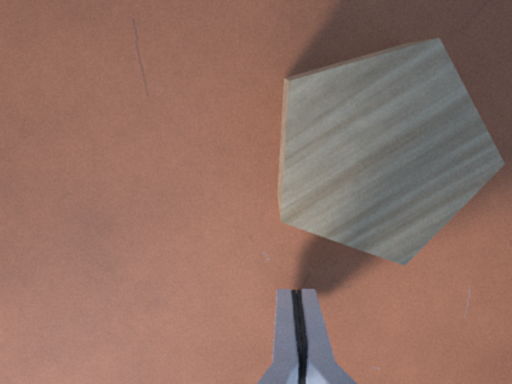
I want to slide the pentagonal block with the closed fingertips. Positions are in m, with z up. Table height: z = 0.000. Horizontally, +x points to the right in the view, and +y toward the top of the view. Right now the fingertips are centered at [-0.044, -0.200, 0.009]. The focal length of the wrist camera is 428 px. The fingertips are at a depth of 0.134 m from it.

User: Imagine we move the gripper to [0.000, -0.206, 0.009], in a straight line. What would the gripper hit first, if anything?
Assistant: Nothing

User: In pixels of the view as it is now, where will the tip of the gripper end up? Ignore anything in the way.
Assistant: [434, 326]

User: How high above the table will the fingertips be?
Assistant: 0.009 m

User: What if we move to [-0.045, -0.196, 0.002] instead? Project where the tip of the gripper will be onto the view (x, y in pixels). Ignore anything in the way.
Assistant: [291, 285]

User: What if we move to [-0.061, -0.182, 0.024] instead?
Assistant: [235, 278]

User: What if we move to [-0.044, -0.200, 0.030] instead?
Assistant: [301, 352]

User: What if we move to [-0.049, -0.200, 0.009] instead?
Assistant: [276, 308]
